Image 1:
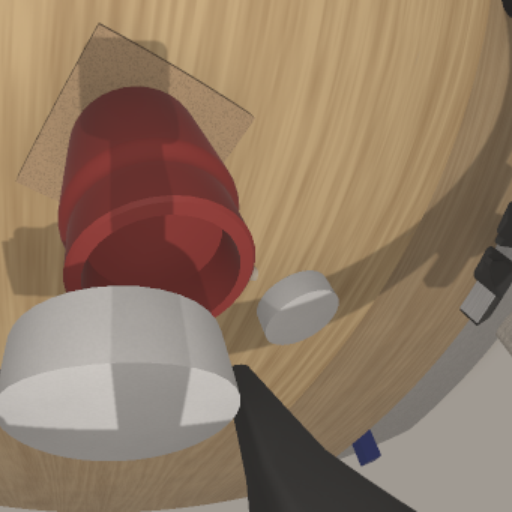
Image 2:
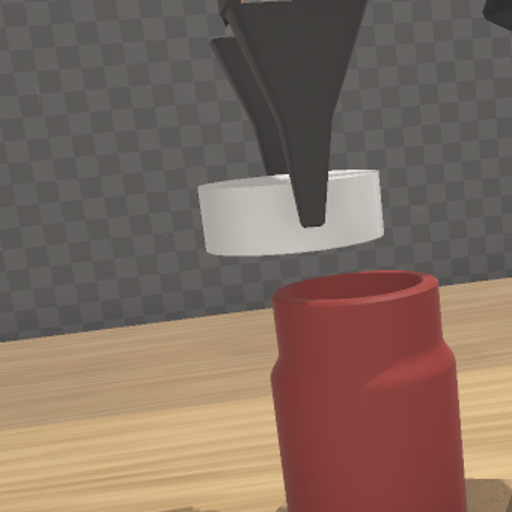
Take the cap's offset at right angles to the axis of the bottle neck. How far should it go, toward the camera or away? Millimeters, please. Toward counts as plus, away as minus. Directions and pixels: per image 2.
+10 mm

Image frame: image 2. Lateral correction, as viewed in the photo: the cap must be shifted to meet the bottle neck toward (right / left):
Right
